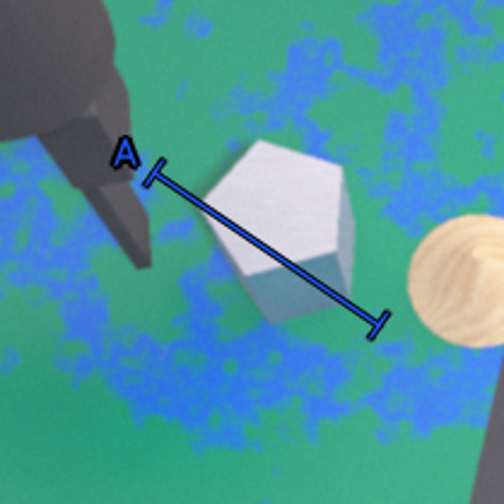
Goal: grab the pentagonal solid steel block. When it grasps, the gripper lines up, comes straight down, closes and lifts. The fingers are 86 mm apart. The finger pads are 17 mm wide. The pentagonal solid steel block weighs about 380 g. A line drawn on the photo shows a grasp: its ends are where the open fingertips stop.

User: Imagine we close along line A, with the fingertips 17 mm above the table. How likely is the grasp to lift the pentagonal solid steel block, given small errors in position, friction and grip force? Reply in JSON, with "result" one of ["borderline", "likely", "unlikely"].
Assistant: {"result": "likely"}
